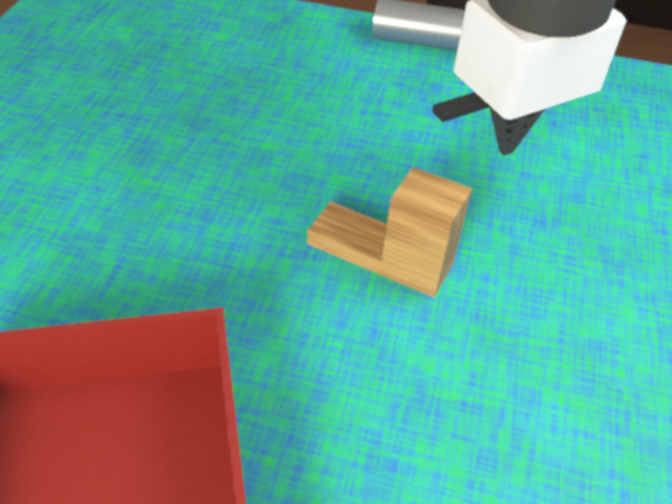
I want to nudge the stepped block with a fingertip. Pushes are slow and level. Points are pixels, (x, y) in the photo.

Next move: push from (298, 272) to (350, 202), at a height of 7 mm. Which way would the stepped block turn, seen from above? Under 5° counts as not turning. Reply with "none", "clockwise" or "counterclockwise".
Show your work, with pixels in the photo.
In the photo, it goes mostly up.
The center of mass is at (408, 234). Projected to the push's height, it's at (404, 257).
The push's line passes left of the center of mass.
Pushing up, left of the center of mass, turns it clockwise.
Answer: clockwise
